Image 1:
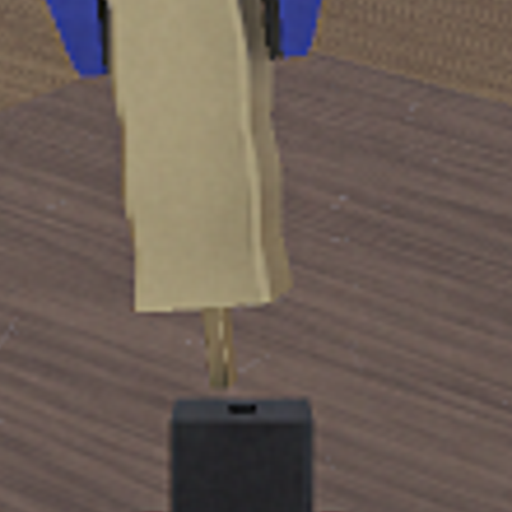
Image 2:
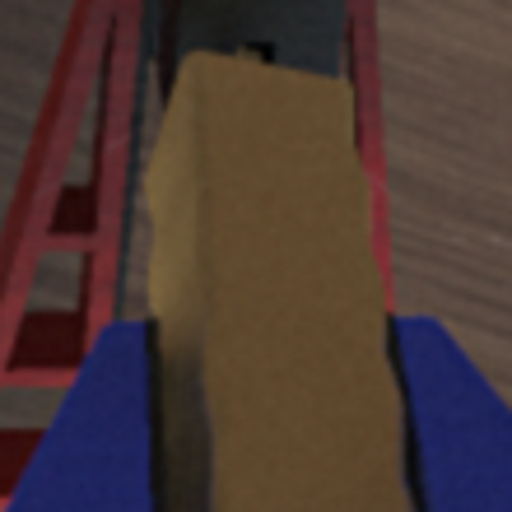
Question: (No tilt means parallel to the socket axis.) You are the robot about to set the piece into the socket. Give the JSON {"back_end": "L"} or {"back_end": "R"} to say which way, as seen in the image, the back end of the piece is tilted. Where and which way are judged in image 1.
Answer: {"back_end": "L"}
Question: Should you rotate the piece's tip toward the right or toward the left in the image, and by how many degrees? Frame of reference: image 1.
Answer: Toward the left, 6°
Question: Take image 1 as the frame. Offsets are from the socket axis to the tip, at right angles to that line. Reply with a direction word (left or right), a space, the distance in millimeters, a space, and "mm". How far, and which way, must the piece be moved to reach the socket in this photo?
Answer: right 1.4 mm
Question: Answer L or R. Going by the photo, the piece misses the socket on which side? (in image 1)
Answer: L
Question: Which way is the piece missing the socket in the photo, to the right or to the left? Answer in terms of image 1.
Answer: It's missing it to the left.
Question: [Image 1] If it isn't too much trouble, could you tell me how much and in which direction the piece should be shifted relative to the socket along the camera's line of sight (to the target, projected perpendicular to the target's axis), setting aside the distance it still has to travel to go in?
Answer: 0.9 mm toward the camera
